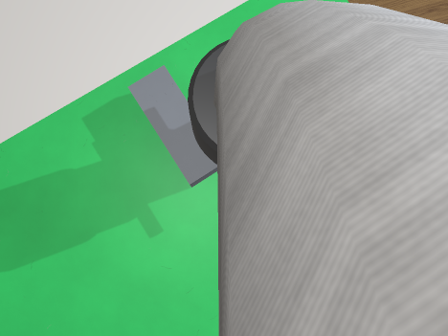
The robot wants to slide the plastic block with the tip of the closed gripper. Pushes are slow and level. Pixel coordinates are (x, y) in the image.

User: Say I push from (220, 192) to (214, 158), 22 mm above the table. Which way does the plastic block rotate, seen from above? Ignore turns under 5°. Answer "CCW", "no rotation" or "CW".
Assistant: CCW
